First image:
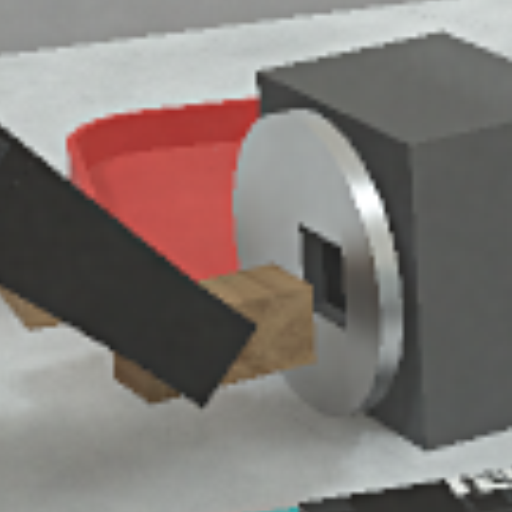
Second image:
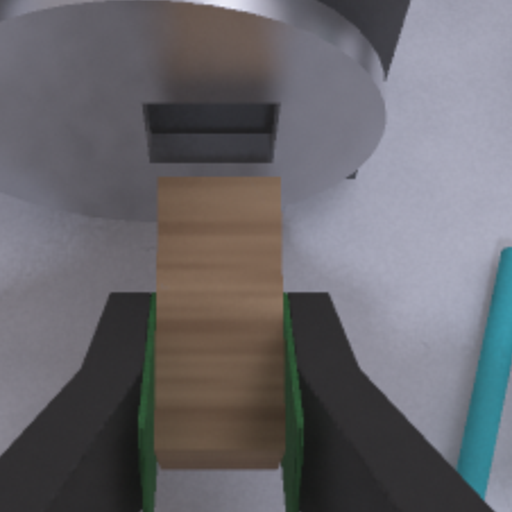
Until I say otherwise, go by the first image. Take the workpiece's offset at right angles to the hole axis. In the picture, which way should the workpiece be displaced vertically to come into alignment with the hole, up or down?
Up
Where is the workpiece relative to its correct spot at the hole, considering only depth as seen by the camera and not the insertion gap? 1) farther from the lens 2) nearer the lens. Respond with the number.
1
